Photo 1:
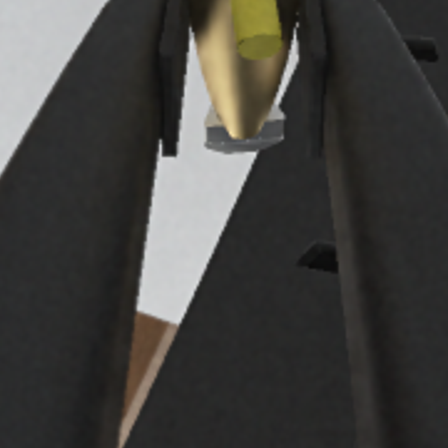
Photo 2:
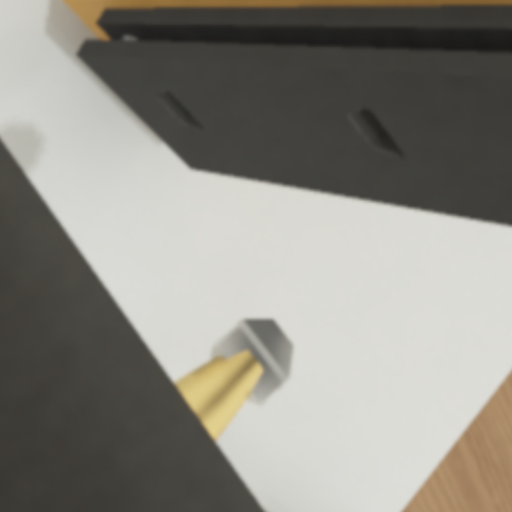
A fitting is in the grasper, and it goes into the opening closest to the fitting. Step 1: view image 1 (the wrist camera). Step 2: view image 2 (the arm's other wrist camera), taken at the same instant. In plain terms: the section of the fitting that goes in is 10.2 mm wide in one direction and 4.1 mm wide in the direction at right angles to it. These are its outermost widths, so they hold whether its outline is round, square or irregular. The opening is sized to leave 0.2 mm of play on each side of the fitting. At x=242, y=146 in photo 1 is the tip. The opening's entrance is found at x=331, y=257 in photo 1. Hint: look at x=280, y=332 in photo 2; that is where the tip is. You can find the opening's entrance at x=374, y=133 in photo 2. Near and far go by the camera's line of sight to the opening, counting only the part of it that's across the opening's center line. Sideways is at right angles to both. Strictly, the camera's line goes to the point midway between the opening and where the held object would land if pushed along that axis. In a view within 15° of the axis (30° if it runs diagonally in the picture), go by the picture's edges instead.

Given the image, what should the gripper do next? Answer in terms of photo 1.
Tilt the fitting's rear end 16° left and 15° away from the camera, pivoting on its tip. Twist it 29° clockwise, as seen from its rear end. Shift the fitting 2.5 mm right and 2.7 mm towards the camera. Then slide it straight in.
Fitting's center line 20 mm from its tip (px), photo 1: x=243, y=62
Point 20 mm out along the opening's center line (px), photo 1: x=289, y=186
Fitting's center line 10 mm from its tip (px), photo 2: x=228, y=379
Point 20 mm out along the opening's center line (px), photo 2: x=300, y=259
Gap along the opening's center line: 29.2 mm
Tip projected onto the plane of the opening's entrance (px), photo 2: x=386, y=149
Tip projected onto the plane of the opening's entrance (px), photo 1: x=309, y=253
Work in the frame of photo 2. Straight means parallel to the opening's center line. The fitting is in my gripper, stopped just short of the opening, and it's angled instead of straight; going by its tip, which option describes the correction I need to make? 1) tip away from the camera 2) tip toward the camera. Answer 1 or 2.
2
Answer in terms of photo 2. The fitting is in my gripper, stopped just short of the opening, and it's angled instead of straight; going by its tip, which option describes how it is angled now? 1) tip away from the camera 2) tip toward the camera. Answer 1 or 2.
1
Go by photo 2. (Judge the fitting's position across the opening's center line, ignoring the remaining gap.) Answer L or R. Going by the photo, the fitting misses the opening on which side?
R
